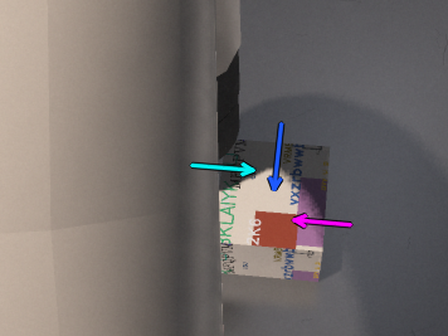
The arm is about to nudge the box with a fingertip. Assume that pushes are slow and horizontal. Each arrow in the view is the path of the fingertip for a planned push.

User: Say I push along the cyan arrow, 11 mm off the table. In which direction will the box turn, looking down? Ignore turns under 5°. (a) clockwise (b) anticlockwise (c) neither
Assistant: a
